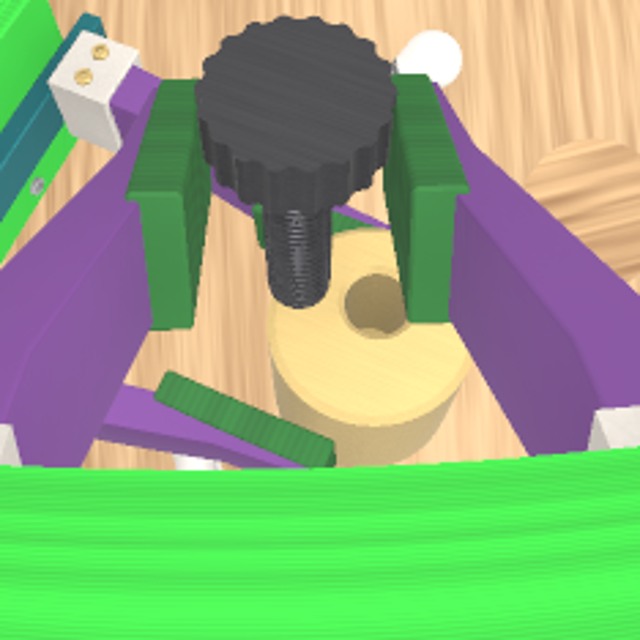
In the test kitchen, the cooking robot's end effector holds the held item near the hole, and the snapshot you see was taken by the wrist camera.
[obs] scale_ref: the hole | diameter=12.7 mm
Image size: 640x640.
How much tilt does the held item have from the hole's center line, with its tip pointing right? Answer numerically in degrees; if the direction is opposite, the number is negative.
0

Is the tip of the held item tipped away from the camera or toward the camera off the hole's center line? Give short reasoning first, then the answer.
If it were straight, the held item would be seen about 22° from end-on
It's seen about 28° from end-on
Its tail end leans 28 - 22 = 6° away from the camera, so its tip points toward the camera
So: Toward

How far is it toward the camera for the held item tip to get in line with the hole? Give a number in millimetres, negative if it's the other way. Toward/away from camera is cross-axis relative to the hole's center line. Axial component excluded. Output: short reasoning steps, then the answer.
Tip at (299, 282), hole at (378, 302)
Gap along the axis ≈ 0.7 mm
Pushed straight in, it lands at (299, 283)
Its miss has a component of 12.4 px away from the camera
Scale that way ≈ 4.88 px/mm
Offset = 12.4 / 4.88 = 2.5 mm
So: +2.5
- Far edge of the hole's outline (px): (379, 271)
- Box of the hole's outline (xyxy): [344, 271, 411, 333]
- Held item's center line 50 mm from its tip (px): (296, 122)
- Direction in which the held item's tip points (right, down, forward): [-0.02, 0.62, 0.78]
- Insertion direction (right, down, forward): [-0.03, 0.54, 0.84]
